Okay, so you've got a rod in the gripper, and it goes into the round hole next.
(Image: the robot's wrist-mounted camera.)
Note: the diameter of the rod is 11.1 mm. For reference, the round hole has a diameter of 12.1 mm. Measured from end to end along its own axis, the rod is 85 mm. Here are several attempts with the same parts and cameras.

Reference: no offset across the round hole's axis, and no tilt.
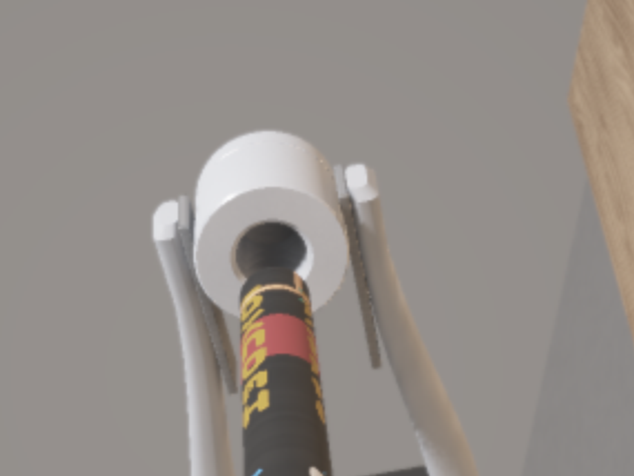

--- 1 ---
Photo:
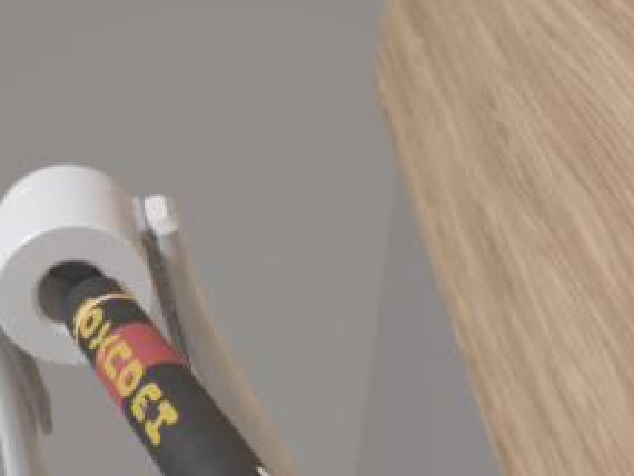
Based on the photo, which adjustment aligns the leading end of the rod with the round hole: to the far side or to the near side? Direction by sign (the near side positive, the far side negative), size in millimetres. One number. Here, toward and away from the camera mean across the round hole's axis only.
-4.1

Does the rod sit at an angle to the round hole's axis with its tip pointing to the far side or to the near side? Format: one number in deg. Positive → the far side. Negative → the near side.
-1
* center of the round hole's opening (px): (74, 297)
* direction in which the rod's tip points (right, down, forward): [-0.40, -0.48, 0.78]
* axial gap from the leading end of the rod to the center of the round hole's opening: 12.7 mm

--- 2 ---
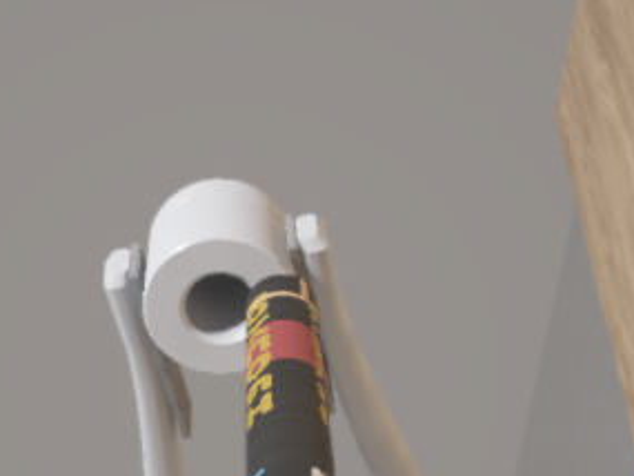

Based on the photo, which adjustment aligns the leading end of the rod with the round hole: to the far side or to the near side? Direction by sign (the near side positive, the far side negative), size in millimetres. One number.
-5.8

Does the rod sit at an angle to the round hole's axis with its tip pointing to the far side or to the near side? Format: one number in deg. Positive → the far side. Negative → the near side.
+1
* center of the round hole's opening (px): (220, 308)
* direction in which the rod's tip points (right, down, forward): [0.01, -0.48, 0.87]
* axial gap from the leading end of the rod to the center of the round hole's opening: 11.3 mm

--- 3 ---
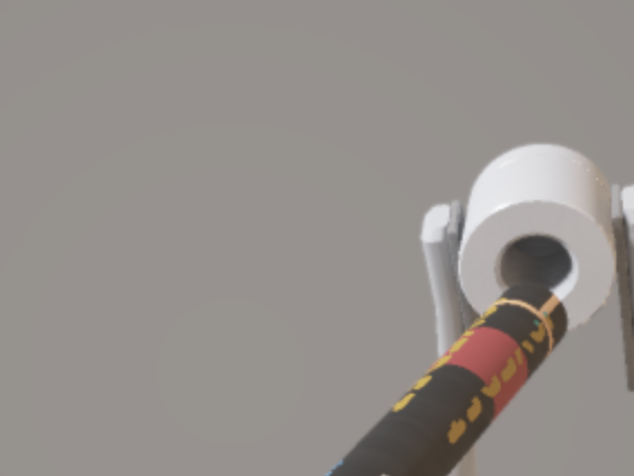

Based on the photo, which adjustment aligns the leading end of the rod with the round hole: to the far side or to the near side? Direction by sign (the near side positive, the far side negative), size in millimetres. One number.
-4.9
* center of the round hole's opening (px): (536, 270)
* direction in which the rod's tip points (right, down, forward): [0.54, -0.44, 0.72]
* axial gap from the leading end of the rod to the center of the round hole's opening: 26.4 mm

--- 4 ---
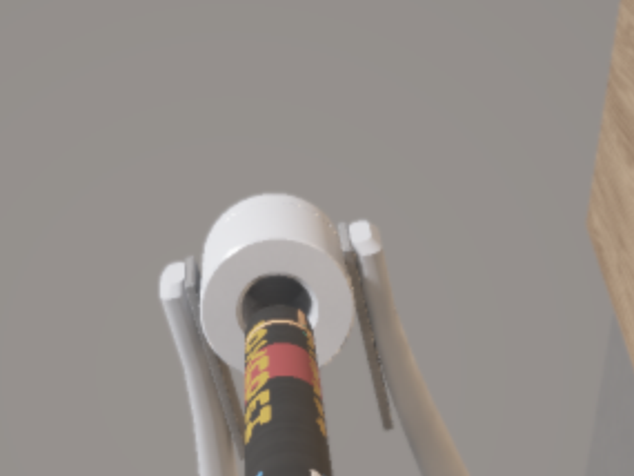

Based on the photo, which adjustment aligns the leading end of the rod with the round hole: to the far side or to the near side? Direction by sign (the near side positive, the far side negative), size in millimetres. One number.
0.0

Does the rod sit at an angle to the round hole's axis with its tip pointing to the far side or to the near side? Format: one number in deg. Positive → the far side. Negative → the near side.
0
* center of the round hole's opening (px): (277, 310)
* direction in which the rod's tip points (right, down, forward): [0.01, -0.40, 0.91]
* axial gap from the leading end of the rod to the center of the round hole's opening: 11.6 mm

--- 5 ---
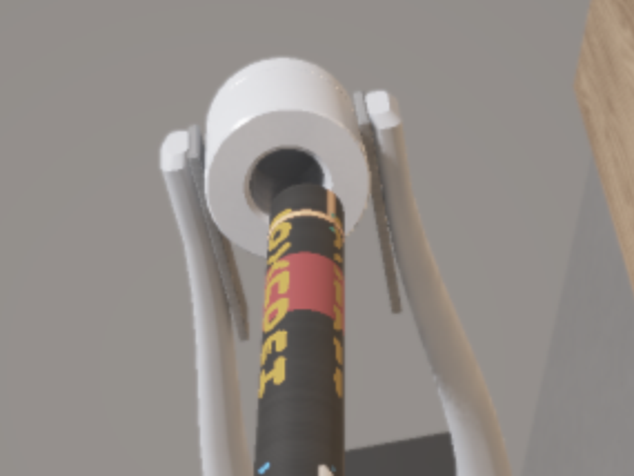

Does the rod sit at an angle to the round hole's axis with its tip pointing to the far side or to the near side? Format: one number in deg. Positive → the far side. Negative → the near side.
-14
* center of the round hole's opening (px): (287, 187)
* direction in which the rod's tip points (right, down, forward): [0.06, -0.71, 0.71]
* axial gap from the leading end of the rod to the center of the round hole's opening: 10.7 mm

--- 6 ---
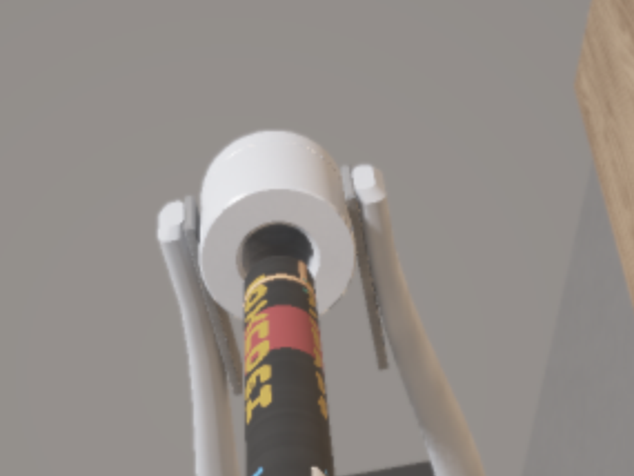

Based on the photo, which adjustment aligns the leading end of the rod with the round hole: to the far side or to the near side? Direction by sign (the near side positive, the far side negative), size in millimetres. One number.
-1.6

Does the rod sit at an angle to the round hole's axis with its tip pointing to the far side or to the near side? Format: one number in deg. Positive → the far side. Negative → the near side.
-1
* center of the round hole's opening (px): (277, 259)
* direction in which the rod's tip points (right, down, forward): [0.00, -0.53, 0.85]
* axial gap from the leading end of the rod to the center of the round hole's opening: 13.0 mm

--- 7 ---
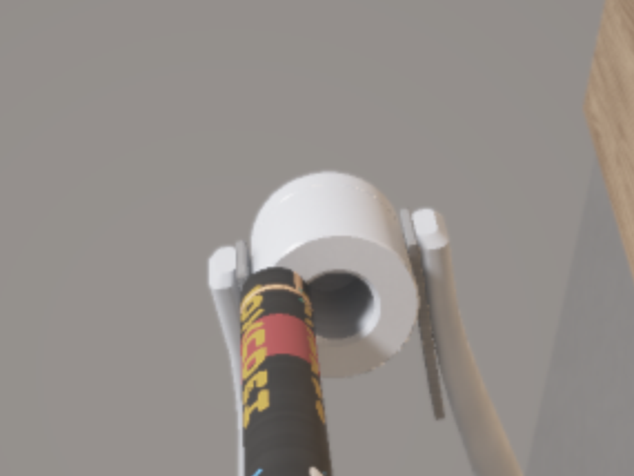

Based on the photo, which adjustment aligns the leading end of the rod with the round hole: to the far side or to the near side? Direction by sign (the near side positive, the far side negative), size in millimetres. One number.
-3.2

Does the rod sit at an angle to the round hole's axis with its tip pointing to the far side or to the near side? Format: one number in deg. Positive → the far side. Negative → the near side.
0
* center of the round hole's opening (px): (336, 308)
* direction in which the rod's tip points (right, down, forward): [-0.01, -0.50, 0.86]
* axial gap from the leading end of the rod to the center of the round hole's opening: 0.1 mm
